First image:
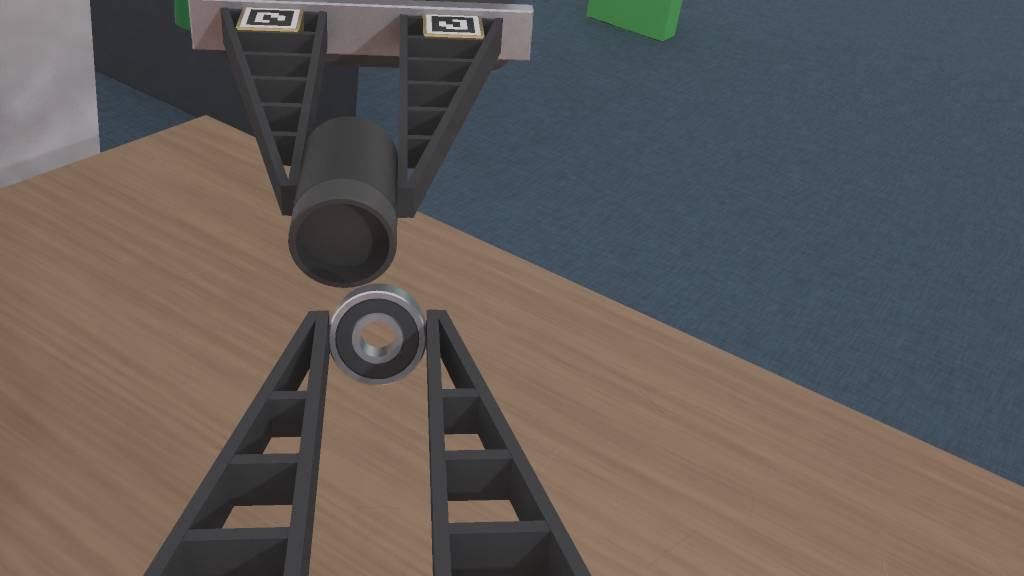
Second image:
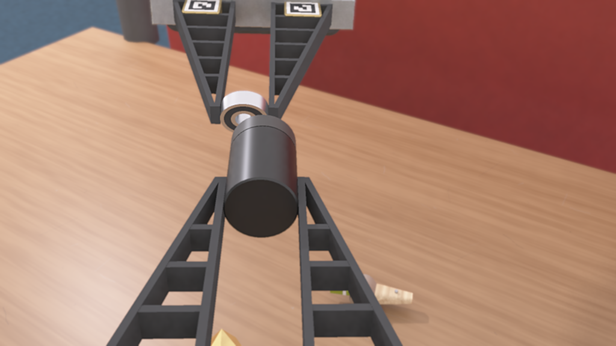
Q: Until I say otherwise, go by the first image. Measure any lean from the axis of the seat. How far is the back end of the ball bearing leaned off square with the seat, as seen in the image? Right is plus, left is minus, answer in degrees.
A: -2°
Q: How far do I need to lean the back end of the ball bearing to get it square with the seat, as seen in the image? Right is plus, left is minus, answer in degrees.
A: 2°
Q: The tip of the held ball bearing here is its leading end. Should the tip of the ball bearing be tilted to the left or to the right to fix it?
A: The tip should be tilted to the left.
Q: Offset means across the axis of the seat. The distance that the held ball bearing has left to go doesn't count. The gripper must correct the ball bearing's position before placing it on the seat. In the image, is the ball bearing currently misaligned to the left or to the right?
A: To the right
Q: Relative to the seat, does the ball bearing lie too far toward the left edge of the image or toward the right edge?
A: It lies too far toward the right edge.
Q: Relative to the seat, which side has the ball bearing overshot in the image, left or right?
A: Right
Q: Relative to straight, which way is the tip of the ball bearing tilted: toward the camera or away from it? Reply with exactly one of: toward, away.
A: away
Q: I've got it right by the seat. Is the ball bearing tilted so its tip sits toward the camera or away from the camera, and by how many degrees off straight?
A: Tip away from the camera, 21°
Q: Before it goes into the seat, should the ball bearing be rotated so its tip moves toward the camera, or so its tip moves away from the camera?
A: It should be rotated so its tip moves toward the camera.
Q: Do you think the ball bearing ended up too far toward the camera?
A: No
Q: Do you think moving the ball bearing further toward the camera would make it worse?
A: No
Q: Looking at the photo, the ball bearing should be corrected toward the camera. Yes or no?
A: Yes
